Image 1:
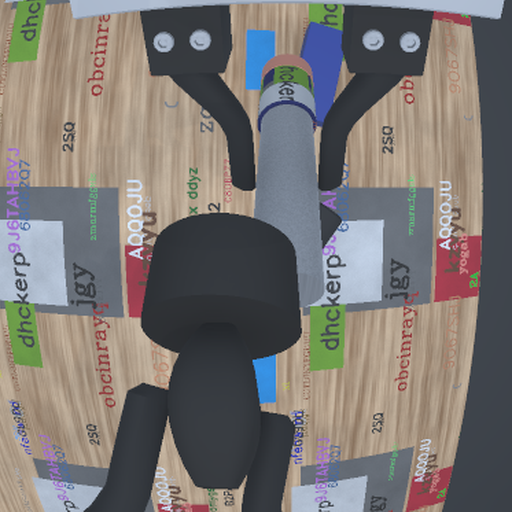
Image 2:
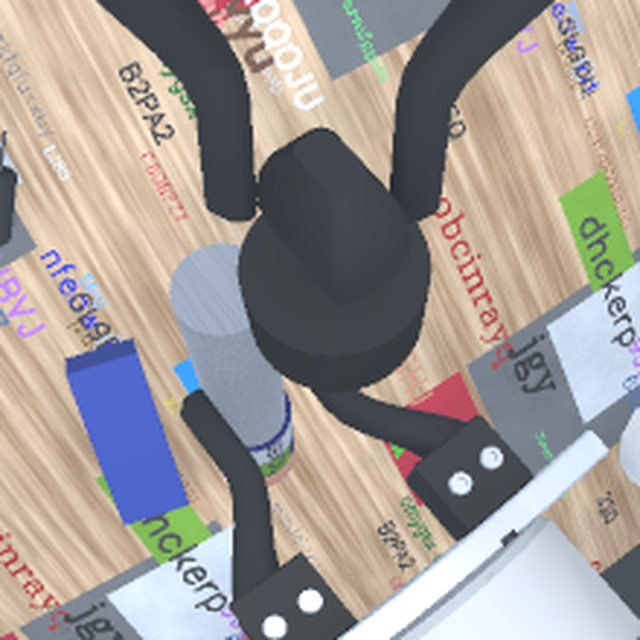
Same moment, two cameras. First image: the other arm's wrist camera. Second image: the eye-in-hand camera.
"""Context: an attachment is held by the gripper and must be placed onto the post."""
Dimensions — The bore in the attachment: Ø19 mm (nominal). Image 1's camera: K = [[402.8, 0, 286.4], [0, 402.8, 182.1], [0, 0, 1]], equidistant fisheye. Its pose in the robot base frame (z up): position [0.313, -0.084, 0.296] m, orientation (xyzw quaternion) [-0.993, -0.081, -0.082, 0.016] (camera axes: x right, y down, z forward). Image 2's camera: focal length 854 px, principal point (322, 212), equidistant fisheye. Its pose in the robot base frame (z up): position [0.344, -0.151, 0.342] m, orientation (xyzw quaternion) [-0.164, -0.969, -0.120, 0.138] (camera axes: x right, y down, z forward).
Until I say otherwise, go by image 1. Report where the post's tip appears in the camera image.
(286, 291)
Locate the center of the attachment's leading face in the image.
(224, 258)
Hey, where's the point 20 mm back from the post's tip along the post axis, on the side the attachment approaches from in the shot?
(286, 373)
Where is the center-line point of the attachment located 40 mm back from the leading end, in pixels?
(217, 466)
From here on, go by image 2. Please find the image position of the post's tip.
(220, 288)
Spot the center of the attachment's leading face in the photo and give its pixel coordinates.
(336, 310)
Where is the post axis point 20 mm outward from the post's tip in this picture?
(207, 226)
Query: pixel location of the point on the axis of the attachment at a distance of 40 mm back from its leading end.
(330, 177)
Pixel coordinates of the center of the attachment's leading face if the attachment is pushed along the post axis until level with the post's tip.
(336, 314)
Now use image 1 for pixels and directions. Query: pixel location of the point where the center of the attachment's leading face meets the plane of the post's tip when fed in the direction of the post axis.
(225, 252)
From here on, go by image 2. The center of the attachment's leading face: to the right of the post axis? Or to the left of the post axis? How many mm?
Right, 18.8 mm
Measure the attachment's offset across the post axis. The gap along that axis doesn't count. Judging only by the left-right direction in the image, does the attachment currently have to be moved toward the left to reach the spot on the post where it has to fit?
Yes
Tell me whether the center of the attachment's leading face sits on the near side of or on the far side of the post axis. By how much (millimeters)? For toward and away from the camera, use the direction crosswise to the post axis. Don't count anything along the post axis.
Near side, 6.9 mm
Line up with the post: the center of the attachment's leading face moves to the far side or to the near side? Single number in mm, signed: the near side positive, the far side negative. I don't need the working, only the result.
-6.9
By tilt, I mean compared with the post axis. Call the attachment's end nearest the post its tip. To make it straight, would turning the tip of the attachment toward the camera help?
Yes
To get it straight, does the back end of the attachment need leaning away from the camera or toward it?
Away from the camera
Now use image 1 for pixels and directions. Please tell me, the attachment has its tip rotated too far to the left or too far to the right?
Too far to the left.
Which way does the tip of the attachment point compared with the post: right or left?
Left
